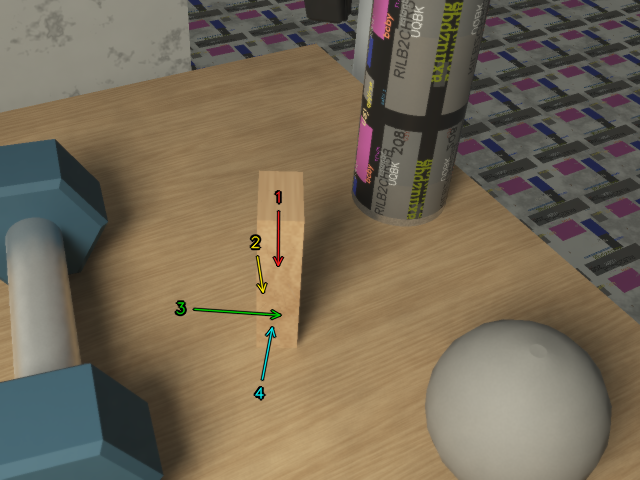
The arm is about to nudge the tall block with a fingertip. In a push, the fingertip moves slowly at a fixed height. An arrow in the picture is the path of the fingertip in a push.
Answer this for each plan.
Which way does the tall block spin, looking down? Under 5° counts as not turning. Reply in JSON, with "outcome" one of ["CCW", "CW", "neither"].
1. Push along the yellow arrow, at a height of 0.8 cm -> {"outcome": "CCW"}
